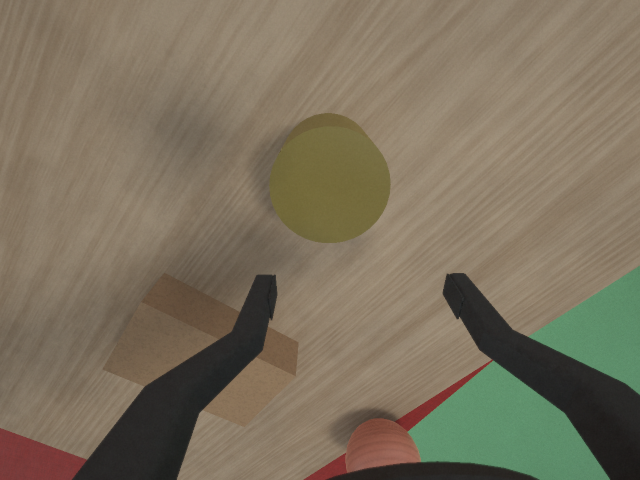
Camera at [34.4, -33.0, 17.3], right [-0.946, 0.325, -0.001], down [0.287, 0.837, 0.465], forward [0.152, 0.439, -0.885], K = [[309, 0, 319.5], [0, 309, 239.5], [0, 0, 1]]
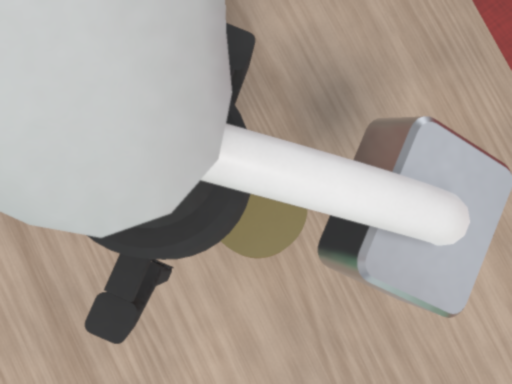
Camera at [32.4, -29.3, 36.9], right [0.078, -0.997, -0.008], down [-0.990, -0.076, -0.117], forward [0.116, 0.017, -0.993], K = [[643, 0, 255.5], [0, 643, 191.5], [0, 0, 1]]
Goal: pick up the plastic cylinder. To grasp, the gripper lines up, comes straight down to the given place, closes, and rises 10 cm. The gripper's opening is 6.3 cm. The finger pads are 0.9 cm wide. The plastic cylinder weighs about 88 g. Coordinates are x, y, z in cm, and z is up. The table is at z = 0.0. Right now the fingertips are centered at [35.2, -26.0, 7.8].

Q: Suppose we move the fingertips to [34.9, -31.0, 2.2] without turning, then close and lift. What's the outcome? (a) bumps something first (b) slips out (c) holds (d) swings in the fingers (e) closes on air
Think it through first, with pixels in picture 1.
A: Open fingertips: [256, 128] and [392, 126]
Their height above the table: 2.2 cm
Way in: clear.
The fingers overlap it by 2.7 cm from their tips.
They meet a corner or a slope.
That's too steep for friction to hold.
Answer: b

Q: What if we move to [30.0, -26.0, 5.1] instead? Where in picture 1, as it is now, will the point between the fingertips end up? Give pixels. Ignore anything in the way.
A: [471, 214]

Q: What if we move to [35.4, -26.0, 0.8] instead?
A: [342, 213]
